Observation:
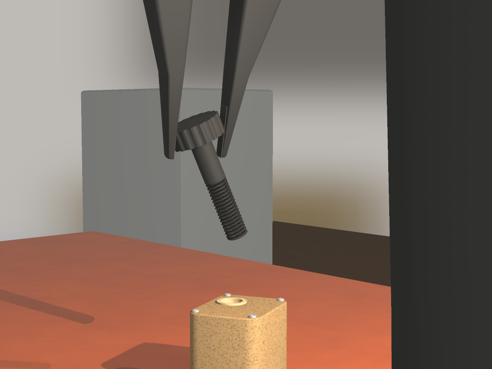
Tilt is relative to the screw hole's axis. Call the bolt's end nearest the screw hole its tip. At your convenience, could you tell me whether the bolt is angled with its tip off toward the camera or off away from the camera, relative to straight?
Away

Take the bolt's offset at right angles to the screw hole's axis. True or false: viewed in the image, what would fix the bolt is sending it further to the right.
False

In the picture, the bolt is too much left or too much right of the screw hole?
Too much right

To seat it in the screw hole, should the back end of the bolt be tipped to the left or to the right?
right

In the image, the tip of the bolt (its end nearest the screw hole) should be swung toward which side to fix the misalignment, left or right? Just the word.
left
